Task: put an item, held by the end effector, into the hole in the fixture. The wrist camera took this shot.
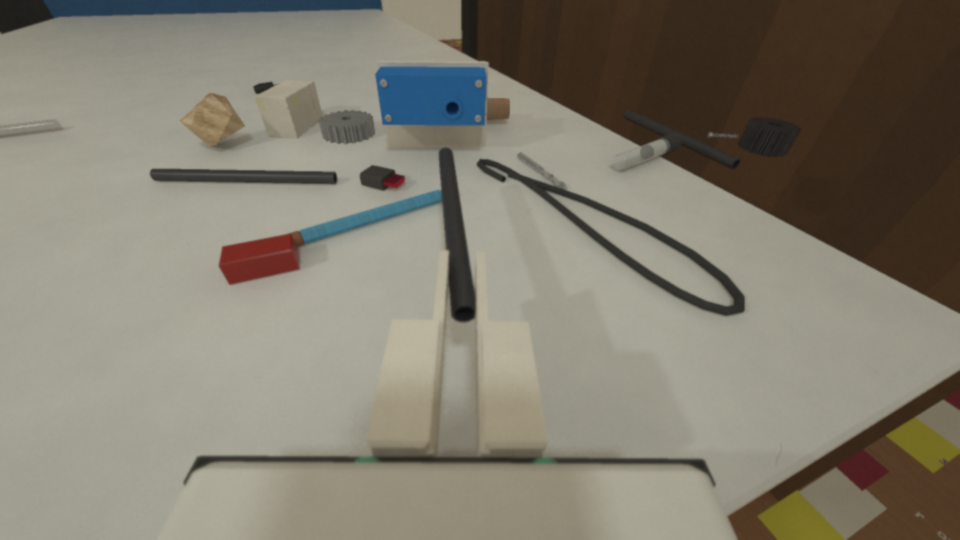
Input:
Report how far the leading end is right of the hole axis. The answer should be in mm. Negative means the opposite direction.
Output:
-3
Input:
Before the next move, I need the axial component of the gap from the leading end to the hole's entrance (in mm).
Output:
76 mm
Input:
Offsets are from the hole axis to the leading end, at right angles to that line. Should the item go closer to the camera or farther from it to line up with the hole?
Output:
Closer
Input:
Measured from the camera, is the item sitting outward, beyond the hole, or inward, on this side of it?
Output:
Outward
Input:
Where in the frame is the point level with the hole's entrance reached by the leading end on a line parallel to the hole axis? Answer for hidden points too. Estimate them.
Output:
(448, 113)
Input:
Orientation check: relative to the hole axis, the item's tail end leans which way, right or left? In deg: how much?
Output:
right, 4 deg
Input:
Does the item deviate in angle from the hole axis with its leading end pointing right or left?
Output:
left
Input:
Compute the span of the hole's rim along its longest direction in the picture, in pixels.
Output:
14 px
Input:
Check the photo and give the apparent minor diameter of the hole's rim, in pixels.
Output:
13 px
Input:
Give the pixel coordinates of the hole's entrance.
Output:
(452, 108)
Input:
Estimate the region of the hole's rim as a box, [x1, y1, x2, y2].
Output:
[446, 101, 458, 115]
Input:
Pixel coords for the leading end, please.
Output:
(445, 154)
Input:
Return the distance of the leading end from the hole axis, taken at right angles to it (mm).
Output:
5 mm
